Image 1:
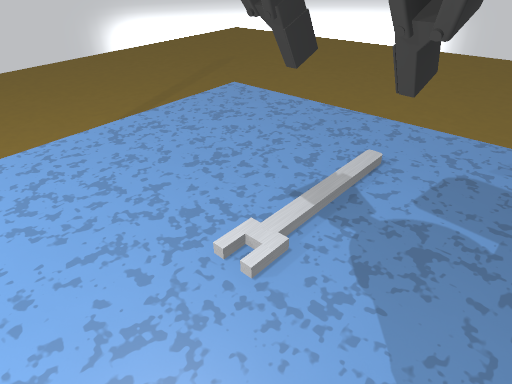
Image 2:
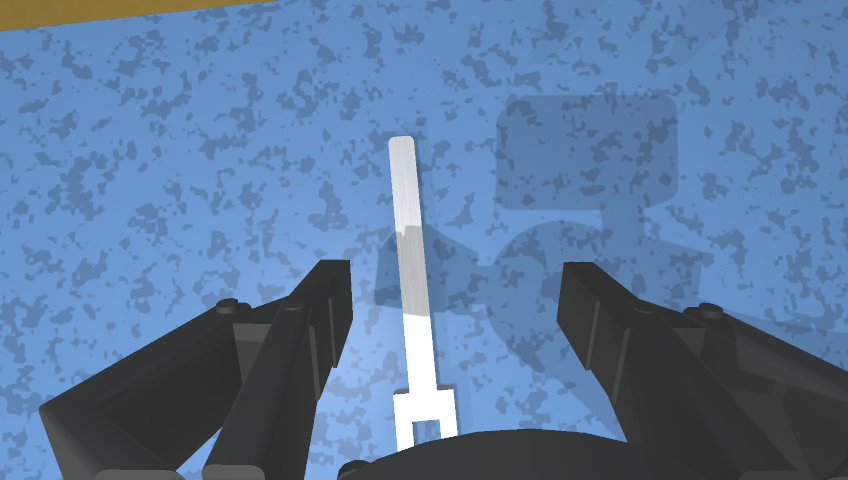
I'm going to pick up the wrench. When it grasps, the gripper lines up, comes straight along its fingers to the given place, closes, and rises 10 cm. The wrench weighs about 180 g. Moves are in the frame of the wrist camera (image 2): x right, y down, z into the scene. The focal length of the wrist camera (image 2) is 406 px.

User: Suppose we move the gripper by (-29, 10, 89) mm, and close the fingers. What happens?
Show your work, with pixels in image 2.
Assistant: Open fingertips: (326, 288) and (449, 289)
Their height above the table: 8 mm
Way in: clear.
The fingers overlap it by 6 mm from their tips.
Width at the pads: 14 mm
Once gripped, the pads press on it head-on.
Weight: about 180 g
Center of mass: (415, 304)
The pads can hold that.
Answer: It's held firmly, and lifts cleanly.
